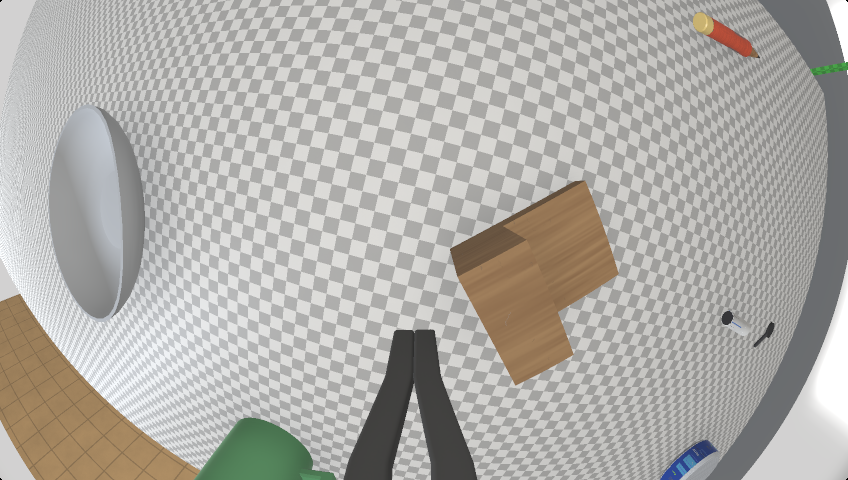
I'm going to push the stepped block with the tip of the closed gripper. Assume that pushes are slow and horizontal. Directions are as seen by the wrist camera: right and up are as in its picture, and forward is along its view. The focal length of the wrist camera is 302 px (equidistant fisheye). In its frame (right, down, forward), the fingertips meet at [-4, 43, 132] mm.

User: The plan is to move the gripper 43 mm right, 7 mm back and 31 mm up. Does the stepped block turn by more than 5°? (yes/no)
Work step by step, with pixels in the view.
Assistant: The push goes from [414, 335] to [514, 270].
In the view, it goes mostly right.
The center of mass is at [526, 282]. Projected to the push's height, it's at [538, 295].
The push's line passes above the center of mass.
Pushing right, above the center of mass, turns it clockwise.
Answer: yes
